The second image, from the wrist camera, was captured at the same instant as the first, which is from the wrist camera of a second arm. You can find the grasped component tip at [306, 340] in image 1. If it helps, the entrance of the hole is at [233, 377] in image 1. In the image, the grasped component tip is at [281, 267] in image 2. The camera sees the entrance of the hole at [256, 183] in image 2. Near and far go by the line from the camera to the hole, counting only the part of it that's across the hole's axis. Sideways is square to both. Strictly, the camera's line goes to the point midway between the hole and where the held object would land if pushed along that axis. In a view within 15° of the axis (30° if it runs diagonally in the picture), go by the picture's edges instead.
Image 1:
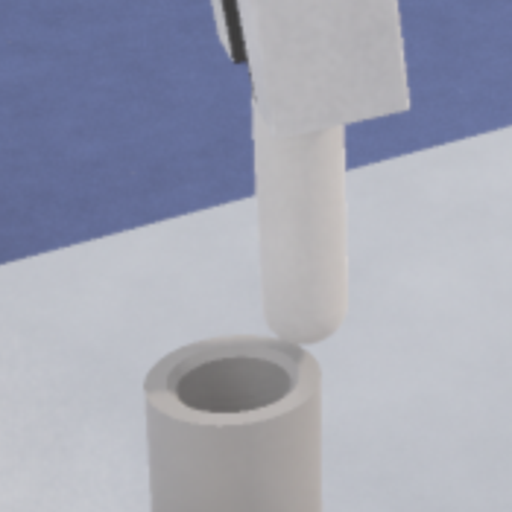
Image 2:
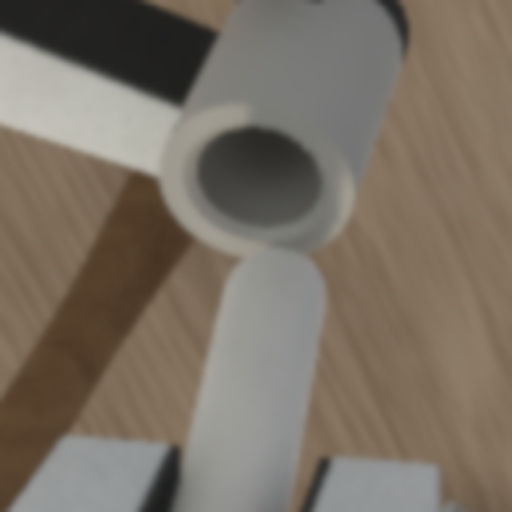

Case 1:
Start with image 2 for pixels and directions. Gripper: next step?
Swing the grasped component's back end 6 degrees left, pivoting on its leading end. Shift the grasped component 4.3 mm left and 6.1 mm closer to the camera. Then slide it straight in.
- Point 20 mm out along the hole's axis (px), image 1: [227, 183]
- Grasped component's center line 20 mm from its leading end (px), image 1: [299, 142]
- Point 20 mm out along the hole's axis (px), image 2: [187, 348]
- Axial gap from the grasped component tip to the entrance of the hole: 1.5 mm
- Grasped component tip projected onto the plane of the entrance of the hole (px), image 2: [285, 255]
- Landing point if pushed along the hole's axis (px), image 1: [306, 354]
